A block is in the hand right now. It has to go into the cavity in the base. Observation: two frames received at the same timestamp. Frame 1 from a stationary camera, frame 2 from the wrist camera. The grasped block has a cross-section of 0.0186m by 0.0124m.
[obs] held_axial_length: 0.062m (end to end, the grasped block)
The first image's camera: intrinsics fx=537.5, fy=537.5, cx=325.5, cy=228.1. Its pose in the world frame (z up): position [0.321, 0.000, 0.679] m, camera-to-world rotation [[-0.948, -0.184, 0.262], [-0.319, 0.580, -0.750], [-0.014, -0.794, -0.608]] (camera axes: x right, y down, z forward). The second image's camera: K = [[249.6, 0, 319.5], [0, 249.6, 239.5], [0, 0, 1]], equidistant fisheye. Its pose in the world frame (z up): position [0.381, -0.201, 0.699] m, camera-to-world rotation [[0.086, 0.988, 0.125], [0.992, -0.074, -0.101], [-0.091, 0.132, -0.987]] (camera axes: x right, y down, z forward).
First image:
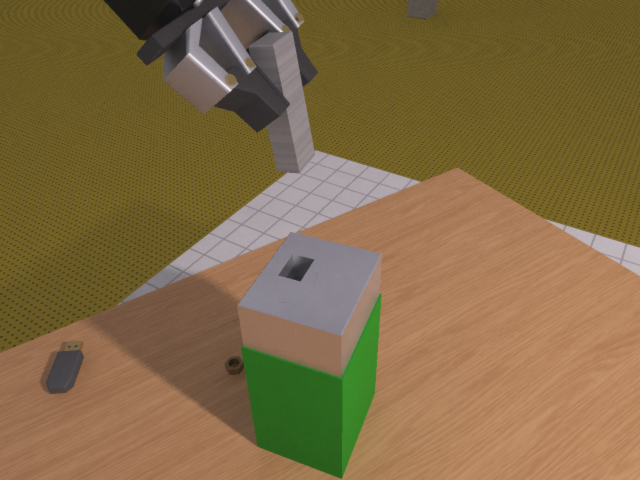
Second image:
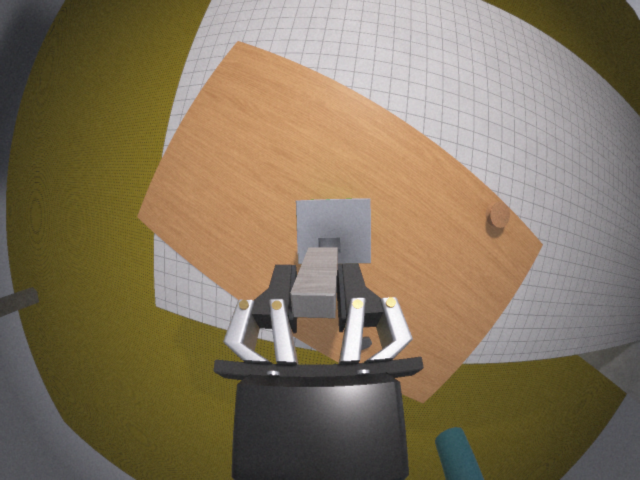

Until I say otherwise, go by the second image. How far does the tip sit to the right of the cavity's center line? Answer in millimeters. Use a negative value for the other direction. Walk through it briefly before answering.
Tip at (323, 256), cavity at (329, 245)
Gap along the axis ≈ 69.8 mm
Pushed straight in, it lands at (329, 241)
Its miss has a component of 0.3 px to the left
Scale that way ≈ 1.08 px/mm
Offset = 0.3 / 1.08 = 0.3 mm
Final answer: -0.3
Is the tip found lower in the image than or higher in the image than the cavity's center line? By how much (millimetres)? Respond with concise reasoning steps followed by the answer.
Tip at (323, 256), cavity at (329, 245)
Gap along the axis ≈ 69.8 mm
Pushed straight in, it lands at (329, 241)
Its miss has a component of 3.9 px toward the top of the picture
Scale that way ≈ 1.07 px/mm
Offset = 3.9 / 1.07 = 3.6 mm
Final answer: 3.6 mm higher
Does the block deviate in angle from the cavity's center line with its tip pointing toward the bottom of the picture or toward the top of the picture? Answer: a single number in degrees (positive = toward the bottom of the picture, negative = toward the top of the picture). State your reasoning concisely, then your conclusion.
Tip at (323, 256)
50 mm back along its center line: (315, 292)
If it were straight, that would be at (314, 278)
The difference has a component of 15.1 px toward the bottom of the picture
At about 2.07 px/mm, that's 15.1 / 2.07 = 7.3 mm
Its tail end leans asin(7.3 / 50) = 8° that way, so its tip points toward the top of the picture
Final answer: -8
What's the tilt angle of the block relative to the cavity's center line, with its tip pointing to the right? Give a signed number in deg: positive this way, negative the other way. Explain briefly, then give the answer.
Tip at (323, 256)
50 mm back along its center line: (315, 292)
If it were straight, that would be at (314, 278)
The difference has a component of 1.3 px to the right
At about 2.17 px/mm, that's 1.3 / 2.17 = 0.6 mm
Its tail end leans asin(0.6 / 50) = 1° that way, so its tip points to the left
Final answer: -1
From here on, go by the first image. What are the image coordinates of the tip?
(296, 164)
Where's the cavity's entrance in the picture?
(296, 267)
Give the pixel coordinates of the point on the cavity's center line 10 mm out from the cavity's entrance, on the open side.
(295, 254)
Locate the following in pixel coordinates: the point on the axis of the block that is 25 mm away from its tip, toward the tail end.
(287, 117)
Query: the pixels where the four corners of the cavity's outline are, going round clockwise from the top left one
(292, 254), (314, 259), (300, 281), (278, 275)
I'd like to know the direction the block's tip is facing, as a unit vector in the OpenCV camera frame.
[0.15, 0.81, 0.56]
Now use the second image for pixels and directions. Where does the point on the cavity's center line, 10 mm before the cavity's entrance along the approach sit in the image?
(328, 247)
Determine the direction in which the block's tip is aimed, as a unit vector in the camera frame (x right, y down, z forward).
[0.08, -0.28, 0.96]
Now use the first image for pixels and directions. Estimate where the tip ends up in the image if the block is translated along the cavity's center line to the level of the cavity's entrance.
(302, 268)
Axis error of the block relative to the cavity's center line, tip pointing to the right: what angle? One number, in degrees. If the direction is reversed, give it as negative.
8
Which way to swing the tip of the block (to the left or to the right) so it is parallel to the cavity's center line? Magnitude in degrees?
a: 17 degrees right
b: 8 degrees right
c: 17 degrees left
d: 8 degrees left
d
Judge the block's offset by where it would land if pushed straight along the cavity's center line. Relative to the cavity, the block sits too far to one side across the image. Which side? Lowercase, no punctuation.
right
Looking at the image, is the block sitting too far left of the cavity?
No
